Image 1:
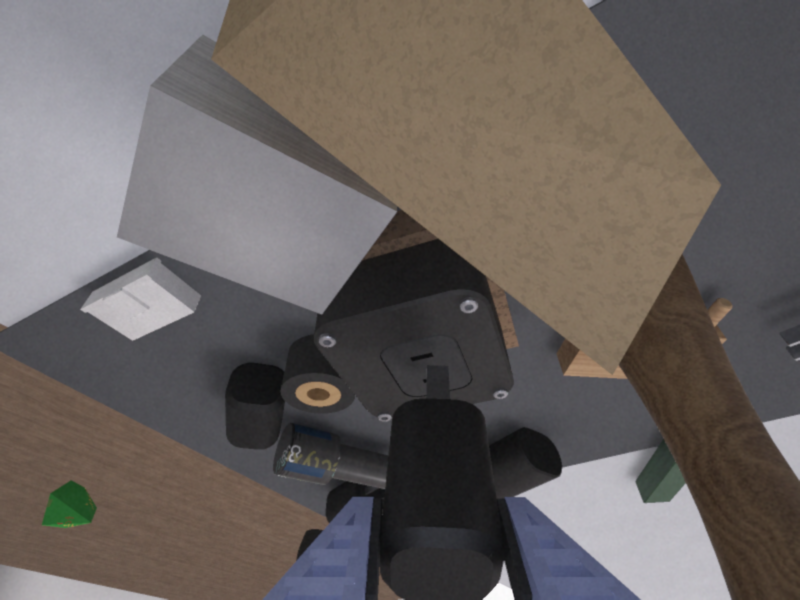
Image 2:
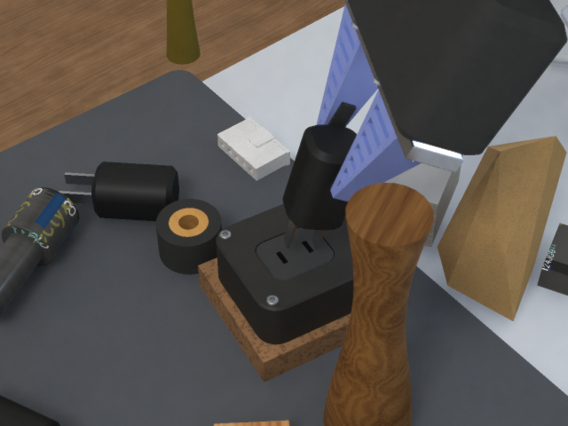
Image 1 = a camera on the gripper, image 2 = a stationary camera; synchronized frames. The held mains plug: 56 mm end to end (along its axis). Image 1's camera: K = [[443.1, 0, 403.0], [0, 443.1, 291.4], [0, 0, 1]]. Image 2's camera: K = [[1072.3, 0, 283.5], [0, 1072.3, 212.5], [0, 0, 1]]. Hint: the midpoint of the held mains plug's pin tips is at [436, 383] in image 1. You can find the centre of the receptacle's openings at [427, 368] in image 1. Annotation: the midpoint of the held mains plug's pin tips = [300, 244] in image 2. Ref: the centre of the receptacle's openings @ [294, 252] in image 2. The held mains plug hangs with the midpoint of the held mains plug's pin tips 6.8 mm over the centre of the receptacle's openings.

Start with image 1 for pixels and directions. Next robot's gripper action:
Tilt the held mains plug's tail end 2.7 deg to the right and 15.4 deg further from the camera, pivoting on its tip. Twist it 19.1 deg anticlockwise, as seen from its tail end. Move the held mains plug 2.4 mm to the left and 1.8 mm further from the camera. Then slide it straight in.

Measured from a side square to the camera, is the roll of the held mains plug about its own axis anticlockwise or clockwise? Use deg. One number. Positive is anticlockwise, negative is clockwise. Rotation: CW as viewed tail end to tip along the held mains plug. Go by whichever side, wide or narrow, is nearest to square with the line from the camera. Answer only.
-3.1

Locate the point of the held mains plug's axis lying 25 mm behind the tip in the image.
[438, 449]

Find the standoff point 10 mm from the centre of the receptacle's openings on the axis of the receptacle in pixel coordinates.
[429, 396]

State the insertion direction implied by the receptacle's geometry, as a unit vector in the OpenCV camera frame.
[-0.02, -0.70, 0.71]

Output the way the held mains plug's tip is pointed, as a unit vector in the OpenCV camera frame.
[0.05, -0.50, 0.87]

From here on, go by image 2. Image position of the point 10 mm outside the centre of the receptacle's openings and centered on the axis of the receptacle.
[295, 236]

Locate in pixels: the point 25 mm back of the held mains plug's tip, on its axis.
[316, 199]

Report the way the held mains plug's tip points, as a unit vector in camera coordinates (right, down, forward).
[-0.25, 0.75, 0.62]

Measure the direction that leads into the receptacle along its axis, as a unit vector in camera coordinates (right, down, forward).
[0.00, 0.69, 0.72]

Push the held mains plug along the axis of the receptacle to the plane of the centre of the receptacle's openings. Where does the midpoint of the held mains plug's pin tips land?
[300, 255]

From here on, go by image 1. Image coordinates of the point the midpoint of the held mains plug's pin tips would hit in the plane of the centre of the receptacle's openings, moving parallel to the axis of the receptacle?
[435, 364]

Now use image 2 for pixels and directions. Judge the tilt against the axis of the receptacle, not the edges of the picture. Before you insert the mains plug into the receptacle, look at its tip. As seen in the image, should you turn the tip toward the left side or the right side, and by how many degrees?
The right side, 13.9 degrees

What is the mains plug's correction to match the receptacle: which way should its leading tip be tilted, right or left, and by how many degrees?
Right, 13.9 degrees
